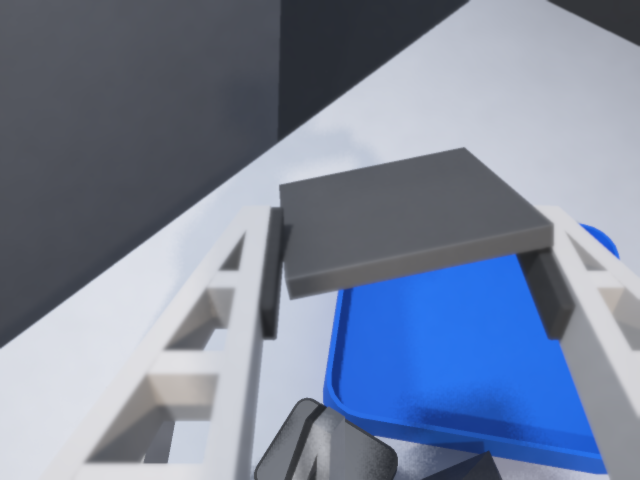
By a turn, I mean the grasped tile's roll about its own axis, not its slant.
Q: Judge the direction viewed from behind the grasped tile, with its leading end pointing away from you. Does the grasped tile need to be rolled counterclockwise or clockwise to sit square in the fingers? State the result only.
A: Clockwise
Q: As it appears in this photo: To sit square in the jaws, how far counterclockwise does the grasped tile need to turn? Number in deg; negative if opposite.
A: -10
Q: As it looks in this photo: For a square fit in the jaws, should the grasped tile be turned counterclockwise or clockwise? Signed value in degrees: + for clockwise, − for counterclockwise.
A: 10
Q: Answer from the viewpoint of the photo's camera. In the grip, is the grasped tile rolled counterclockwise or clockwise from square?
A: Counterclockwise
